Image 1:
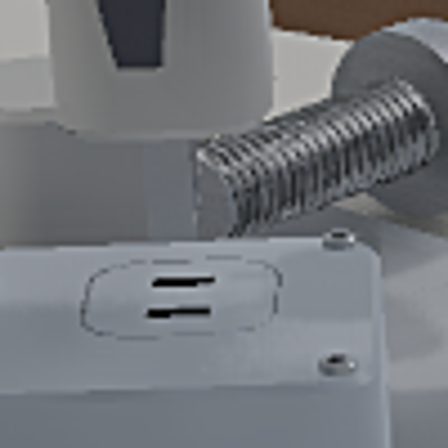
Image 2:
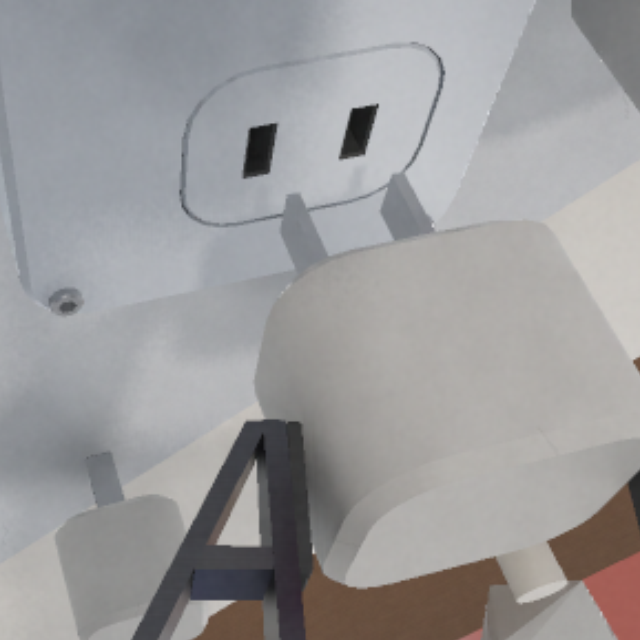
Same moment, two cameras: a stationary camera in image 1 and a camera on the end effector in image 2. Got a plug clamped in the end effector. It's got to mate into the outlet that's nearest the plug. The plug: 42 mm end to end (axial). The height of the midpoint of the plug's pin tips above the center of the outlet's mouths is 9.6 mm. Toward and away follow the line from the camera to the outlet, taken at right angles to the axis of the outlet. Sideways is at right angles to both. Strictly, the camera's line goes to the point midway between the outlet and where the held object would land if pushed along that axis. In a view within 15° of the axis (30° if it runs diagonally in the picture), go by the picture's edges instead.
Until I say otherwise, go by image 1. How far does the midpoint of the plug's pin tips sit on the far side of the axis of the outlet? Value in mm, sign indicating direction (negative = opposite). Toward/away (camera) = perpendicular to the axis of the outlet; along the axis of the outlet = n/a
0.3
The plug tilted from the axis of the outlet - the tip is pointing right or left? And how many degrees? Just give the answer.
0 degrees
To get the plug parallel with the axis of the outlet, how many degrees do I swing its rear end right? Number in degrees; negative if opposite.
0
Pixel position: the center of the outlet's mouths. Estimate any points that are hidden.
(180, 296)
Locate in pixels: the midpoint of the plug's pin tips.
(175, 227)
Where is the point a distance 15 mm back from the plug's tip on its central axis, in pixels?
(167, 119)
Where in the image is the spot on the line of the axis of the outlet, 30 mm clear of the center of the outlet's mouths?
(164, 80)
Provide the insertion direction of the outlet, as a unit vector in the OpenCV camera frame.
[0.10, 0.98, 0.19]
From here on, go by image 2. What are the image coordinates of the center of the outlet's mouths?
(309, 142)
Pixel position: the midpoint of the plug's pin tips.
(339, 200)
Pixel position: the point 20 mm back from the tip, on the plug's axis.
(405, 337)
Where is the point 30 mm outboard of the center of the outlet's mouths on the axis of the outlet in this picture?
(405, 340)
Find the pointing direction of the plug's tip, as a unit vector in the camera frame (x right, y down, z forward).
[-0.27, -0.84, 0.47]
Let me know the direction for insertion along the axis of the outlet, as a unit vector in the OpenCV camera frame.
[-0.27, -0.84, 0.47]
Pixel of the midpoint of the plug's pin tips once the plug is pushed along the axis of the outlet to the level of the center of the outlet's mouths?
(311, 141)
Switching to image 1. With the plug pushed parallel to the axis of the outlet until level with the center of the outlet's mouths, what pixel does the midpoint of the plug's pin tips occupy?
(181, 296)
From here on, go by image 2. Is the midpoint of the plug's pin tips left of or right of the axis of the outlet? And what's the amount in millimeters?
0.2 mm right
